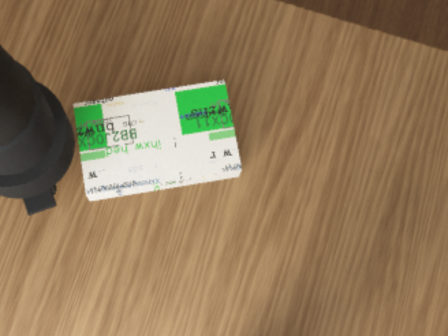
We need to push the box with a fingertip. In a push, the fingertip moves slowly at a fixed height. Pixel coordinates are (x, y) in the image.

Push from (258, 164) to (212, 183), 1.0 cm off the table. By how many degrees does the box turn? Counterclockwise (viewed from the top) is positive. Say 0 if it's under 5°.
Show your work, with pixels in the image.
In the image, it goes mostly left.
The center of mass is at (157, 140).
The push's line passes below the center of mass.
Pushing left, below the center of mass, turns it clockwise.
Answer: -14
